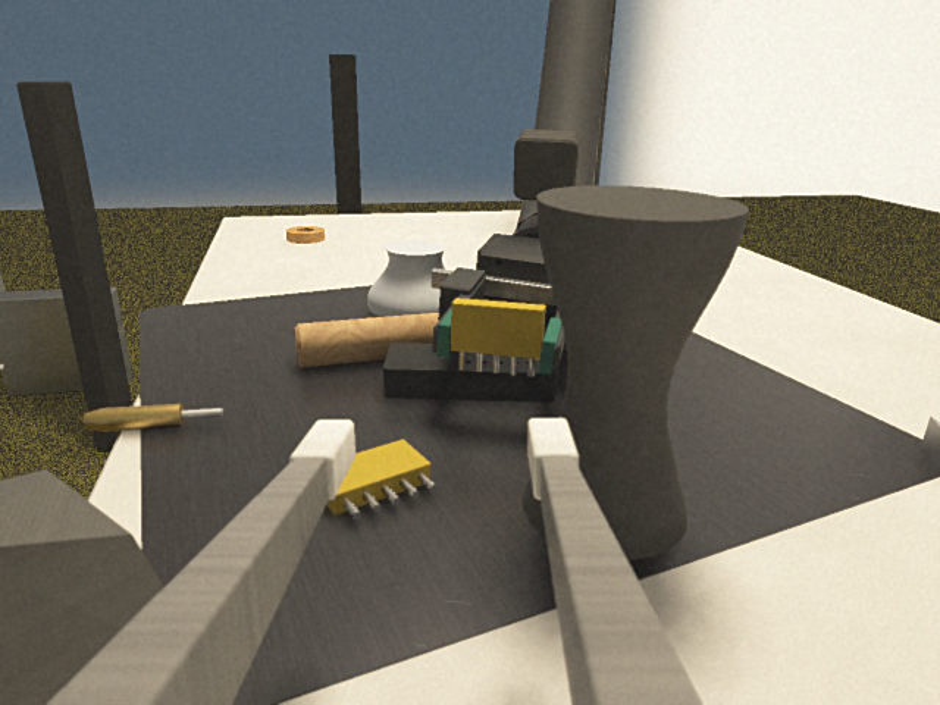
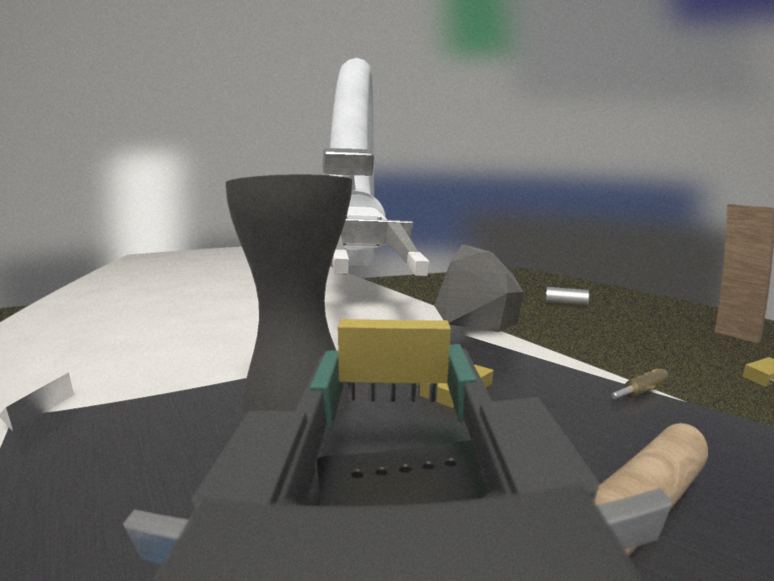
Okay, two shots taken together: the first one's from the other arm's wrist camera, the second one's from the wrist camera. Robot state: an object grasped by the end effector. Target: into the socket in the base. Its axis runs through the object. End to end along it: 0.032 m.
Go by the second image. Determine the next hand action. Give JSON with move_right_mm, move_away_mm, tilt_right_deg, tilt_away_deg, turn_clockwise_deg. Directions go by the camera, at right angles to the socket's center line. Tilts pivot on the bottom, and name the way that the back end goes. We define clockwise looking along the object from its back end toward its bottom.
{"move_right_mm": 5.0, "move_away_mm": -33.7, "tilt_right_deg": -1, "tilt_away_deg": 3, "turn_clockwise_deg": -12}
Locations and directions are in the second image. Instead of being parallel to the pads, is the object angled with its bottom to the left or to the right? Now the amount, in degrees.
left, 4.1°
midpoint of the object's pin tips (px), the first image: (495, 372)
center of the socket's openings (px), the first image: (498, 362)
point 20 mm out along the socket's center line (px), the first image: (500, 325)
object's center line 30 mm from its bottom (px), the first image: (498, 309)
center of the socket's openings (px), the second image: (405, 468)
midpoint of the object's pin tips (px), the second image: (392, 399)
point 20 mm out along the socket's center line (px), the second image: (406, 417)
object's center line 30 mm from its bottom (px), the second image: (394, 329)
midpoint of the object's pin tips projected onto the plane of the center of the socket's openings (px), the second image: (392, 420)
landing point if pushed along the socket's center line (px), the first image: (495, 390)
